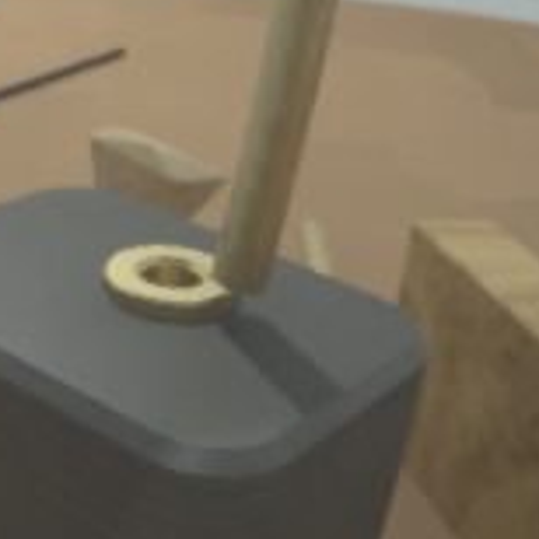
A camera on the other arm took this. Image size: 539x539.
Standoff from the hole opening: 2 mm
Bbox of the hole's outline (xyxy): [140, 258, 202, 285]
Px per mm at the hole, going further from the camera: 3.5
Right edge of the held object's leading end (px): (266, 288)
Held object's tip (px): (238, 281)
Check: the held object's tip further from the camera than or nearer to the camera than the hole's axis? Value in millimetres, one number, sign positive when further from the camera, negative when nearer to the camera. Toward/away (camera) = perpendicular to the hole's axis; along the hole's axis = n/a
-4
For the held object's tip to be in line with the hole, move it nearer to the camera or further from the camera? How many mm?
Further, 4 mm
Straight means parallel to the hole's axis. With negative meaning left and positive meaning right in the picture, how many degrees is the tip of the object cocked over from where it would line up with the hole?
-7°
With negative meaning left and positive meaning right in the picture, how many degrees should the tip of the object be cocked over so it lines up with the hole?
7°
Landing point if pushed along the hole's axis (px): (236, 295)
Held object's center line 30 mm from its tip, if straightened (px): (266, 21)
